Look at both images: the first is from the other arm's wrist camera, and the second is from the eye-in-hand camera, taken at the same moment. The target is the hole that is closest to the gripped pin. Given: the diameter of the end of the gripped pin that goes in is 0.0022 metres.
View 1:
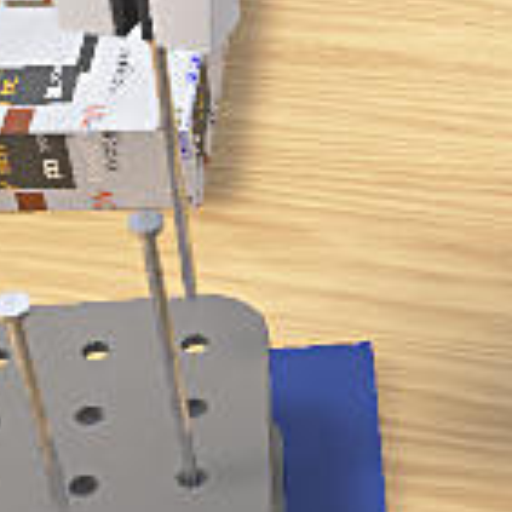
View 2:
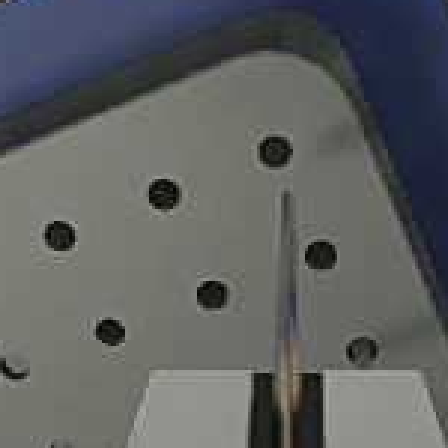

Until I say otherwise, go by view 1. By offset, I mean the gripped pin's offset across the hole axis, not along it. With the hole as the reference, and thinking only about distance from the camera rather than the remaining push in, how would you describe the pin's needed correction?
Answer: Further from the camera

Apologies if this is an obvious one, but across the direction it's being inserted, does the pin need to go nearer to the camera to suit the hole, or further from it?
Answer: further
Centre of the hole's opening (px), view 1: (195, 343)
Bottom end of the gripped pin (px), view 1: (192, 305)
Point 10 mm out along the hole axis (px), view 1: (186, 293)
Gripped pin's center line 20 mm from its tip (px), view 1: (178, 198)
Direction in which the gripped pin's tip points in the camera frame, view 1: [-0.01, 0.69, 0.72]
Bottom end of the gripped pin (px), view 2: (286, 192)
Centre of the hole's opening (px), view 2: (274, 152)
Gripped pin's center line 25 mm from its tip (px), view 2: (286, 279)
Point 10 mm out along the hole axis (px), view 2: (272, 179)
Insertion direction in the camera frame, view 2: [0.03, -0.42, 0.91]
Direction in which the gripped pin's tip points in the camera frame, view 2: [0.00, -0.42, 0.91]
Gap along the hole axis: 9 mm
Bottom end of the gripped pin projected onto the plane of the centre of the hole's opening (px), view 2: (288, 166)
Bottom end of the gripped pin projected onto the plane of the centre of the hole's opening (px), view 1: (200, 352)
